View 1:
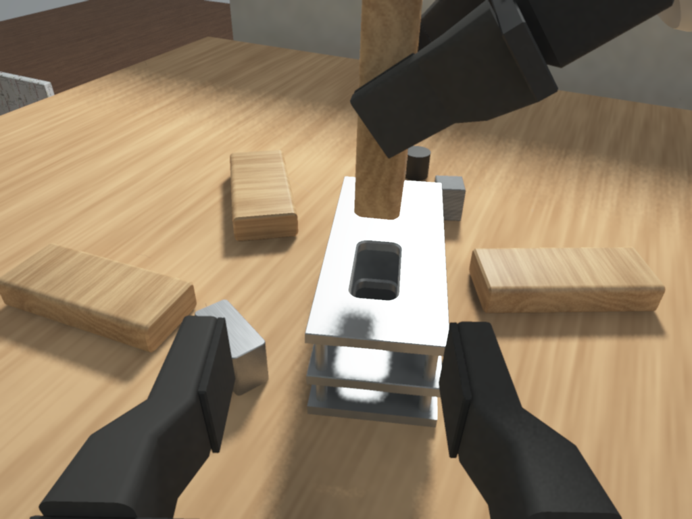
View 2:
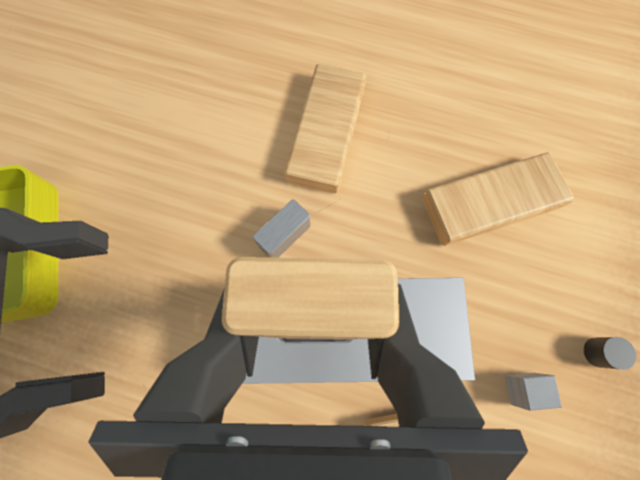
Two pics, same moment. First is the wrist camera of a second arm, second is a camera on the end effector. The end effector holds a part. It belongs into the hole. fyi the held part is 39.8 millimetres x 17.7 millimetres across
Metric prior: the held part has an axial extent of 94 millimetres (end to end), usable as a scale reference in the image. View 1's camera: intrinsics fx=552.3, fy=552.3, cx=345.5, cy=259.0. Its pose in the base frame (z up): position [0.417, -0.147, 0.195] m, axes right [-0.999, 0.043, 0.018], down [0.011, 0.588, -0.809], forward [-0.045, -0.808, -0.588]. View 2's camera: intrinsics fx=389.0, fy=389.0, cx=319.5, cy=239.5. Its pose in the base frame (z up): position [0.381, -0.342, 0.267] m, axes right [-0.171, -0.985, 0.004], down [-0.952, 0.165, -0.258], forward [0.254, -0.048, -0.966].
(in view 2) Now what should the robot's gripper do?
It's lined up and straight, so push it straight in.

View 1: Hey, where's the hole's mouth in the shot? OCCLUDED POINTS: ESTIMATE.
[376, 268]

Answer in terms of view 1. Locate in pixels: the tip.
[380, 195]

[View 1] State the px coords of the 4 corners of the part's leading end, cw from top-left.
[367, 172], [402, 175], [396, 221], [356, 217]

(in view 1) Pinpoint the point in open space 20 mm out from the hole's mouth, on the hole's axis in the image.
[378, 230]

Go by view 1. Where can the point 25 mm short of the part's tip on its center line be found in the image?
[384, 137]

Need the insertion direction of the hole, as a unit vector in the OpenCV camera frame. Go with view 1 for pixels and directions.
[-0.02, 0.81, 0.59]

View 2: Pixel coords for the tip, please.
[314, 318]

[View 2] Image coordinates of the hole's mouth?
[315, 323]

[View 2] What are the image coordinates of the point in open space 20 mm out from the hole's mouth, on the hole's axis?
[314, 321]

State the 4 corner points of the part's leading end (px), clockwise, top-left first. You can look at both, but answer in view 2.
[274, 301], [355, 303], [355, 336], [272, 335]

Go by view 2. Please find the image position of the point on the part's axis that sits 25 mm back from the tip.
[314, 315]

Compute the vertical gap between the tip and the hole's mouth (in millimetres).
37

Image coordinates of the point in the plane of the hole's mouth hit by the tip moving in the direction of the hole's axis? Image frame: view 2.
[315, 323]

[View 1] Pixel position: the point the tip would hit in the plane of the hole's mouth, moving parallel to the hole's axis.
[376, 267]
